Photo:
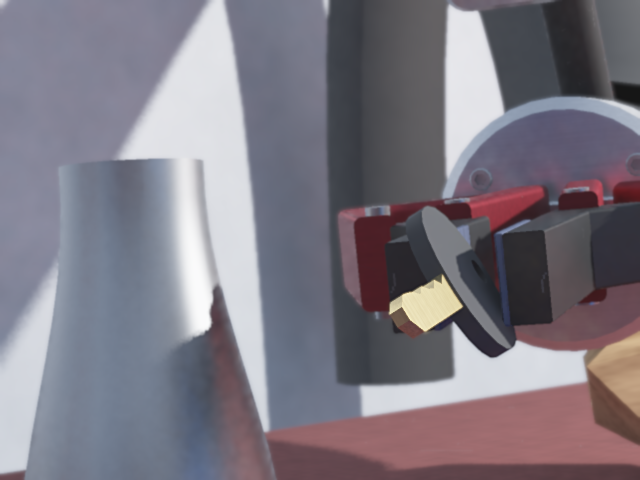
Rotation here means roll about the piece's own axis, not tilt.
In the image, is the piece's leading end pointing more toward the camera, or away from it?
toward

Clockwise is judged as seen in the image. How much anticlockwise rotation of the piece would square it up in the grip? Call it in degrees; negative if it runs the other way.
-27

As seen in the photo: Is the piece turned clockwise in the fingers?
no
